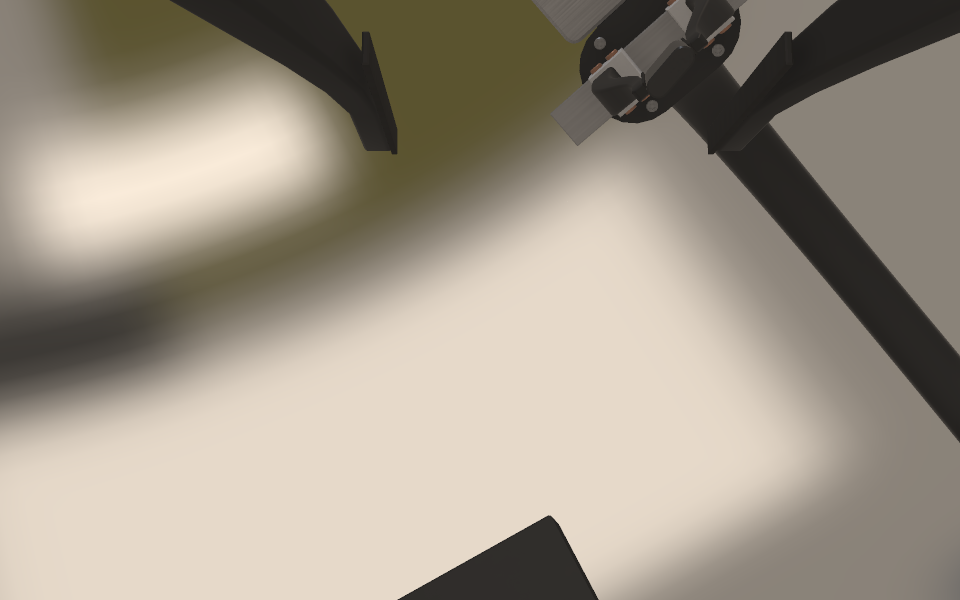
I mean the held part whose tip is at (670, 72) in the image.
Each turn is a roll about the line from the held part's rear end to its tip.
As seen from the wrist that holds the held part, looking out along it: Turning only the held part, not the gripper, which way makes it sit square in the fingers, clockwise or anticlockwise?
Anticlockwise

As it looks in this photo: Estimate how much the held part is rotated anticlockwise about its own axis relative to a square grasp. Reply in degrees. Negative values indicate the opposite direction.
9

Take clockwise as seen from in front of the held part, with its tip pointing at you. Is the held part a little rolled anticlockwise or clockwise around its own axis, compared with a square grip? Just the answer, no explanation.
Anticlockwise
